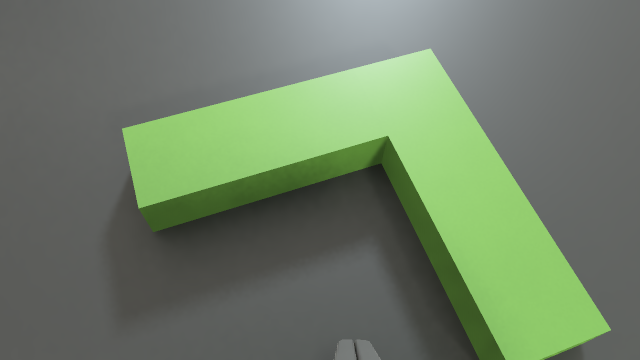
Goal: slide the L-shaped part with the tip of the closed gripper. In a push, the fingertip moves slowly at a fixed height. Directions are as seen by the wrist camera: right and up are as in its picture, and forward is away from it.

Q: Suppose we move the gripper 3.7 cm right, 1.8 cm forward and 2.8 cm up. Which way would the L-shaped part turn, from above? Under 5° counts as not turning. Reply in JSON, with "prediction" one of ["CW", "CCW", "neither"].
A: {"prediction": "CCW"}
